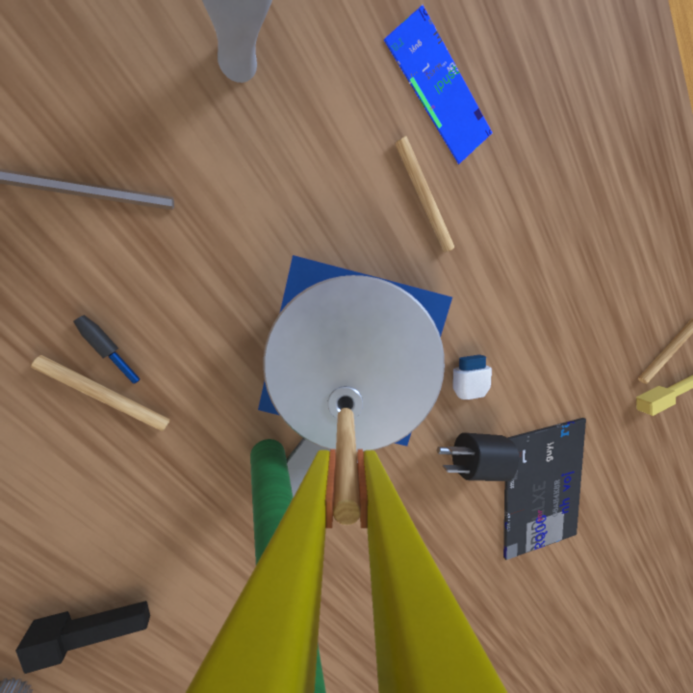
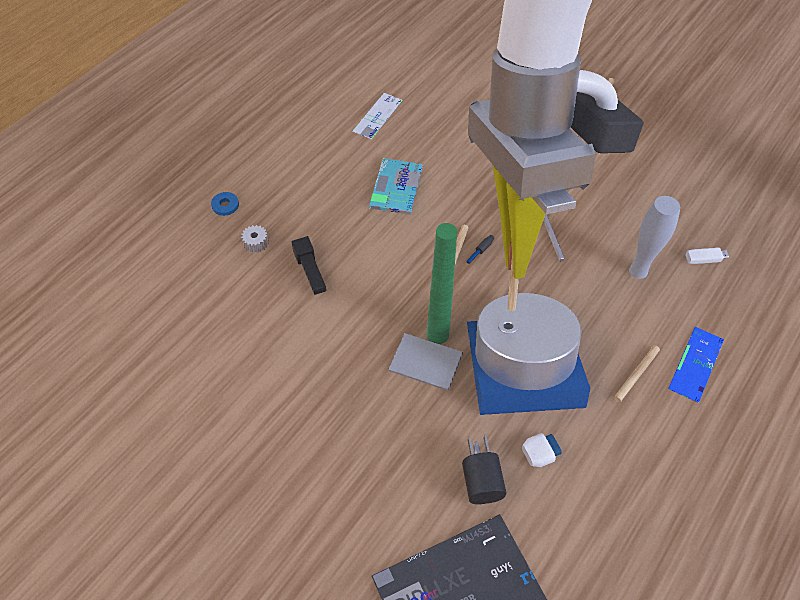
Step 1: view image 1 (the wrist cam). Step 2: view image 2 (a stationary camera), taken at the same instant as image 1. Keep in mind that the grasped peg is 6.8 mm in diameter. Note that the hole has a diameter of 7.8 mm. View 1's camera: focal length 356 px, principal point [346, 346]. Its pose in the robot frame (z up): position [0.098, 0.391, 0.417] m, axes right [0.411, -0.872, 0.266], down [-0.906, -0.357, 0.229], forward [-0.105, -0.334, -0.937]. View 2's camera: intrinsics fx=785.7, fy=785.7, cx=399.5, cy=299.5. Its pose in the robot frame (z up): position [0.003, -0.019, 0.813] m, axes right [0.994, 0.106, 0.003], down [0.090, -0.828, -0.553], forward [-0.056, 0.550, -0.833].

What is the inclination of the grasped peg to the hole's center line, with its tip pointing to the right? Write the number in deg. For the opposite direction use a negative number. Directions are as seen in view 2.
0
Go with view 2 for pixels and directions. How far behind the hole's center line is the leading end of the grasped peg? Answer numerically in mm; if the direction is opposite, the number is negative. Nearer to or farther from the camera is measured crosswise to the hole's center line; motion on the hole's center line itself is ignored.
0.5
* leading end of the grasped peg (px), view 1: [345, 415]
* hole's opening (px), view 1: [345, 404]
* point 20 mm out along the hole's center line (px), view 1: [345, 420]
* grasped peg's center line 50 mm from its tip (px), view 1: [346, 481]
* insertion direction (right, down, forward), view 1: [0.00, -0.17, 0.99]
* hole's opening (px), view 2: [508, 325]
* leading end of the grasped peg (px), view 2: [511, 308]
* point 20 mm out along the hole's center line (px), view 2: [510, 307]
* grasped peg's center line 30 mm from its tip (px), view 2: [514, 279]
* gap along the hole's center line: 17.9 mm
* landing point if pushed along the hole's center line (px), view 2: [509, 325]
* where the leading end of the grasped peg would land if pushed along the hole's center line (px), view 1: [345, 401]
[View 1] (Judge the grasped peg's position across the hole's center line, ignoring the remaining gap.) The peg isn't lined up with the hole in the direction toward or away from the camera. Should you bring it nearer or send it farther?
Farther
